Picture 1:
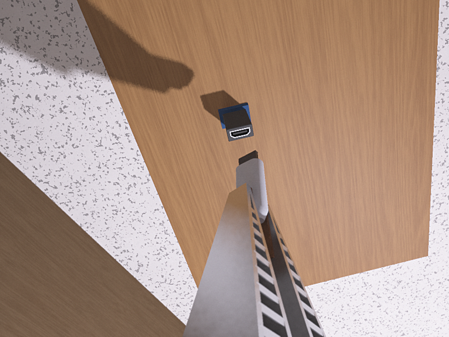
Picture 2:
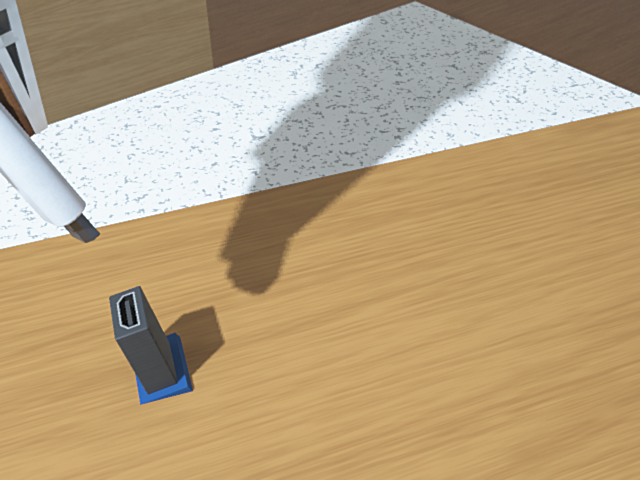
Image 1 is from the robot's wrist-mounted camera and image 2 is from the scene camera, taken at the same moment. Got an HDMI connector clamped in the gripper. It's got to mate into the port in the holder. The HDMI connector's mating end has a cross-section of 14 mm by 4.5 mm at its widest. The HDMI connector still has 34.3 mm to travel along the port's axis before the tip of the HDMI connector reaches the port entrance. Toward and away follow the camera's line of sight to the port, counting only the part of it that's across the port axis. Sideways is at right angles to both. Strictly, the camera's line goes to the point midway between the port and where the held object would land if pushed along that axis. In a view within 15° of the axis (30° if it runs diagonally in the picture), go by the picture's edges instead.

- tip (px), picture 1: (248, 155)
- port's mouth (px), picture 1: (240, 133)
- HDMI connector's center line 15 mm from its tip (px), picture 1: (249, 173)
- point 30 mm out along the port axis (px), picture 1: (246, 152)
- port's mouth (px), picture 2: (127, 311)
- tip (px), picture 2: (85, 235)
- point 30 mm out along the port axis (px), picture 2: (91, 244)
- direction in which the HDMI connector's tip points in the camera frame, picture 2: [0.44, 0.70, 0.55]
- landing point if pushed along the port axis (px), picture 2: (127, 312)
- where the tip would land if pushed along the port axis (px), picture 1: (241, 132)

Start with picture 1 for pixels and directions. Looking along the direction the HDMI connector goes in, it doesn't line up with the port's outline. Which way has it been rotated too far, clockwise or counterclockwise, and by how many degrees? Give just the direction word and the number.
counterclockwise 28

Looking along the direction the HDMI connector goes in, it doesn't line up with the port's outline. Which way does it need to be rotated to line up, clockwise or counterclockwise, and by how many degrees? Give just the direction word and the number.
clockwise 28

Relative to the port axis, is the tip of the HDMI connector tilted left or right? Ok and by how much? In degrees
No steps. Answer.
11° right

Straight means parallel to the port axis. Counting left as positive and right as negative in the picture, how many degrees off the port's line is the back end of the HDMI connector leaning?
11°

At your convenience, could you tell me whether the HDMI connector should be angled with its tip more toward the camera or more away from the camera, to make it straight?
Away

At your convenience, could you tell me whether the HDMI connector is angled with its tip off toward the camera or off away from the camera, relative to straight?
Toward
